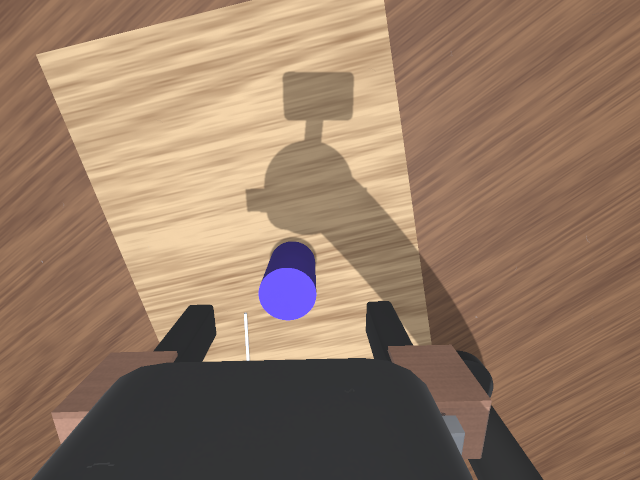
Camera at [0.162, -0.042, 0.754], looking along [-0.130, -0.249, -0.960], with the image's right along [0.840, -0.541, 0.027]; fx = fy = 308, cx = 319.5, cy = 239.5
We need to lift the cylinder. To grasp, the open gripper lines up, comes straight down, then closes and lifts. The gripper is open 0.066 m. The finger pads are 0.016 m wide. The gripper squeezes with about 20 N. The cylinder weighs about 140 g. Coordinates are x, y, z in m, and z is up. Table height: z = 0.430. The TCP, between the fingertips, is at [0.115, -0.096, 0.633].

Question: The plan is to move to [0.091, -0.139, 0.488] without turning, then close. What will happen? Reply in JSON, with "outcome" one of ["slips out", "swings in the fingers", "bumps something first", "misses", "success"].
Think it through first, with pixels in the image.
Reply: Open fingertips: [270, 284] and [341, 283]
Their height above the table: 0.058 m
Way in: a finger hits the cylinder at [266, 302].
Answer: {"outcome": "bumps something first"}

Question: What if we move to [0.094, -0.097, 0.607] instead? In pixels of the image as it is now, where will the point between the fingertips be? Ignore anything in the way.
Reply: [262, 313]

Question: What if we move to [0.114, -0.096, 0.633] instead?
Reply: [287, 318]

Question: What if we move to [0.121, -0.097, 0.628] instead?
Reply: [303, 307]
